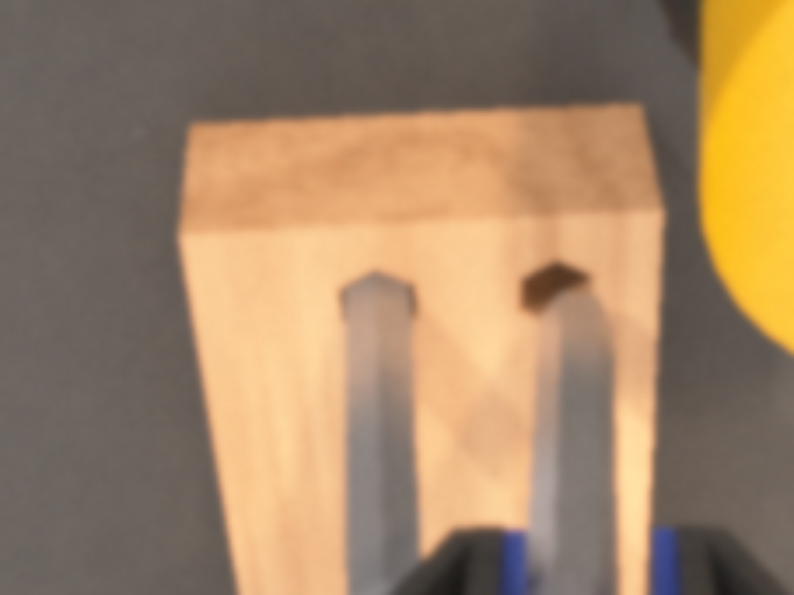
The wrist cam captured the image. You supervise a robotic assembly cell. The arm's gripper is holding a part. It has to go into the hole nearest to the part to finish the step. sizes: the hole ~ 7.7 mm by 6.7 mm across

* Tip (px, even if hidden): (576, 321)
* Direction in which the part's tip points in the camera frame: [0.00, -0.47, 0.88]
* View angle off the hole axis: 40 degrees
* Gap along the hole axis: 4.0 mm

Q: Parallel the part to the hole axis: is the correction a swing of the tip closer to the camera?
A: Yes

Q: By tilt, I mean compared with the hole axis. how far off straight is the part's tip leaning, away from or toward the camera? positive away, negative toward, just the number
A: +15°
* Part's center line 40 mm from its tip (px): (572, 566)

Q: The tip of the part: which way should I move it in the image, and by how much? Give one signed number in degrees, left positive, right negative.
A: 4°
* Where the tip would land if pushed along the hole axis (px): (572, 293)

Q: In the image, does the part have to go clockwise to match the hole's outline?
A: Yes.
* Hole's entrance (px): (556, 294)
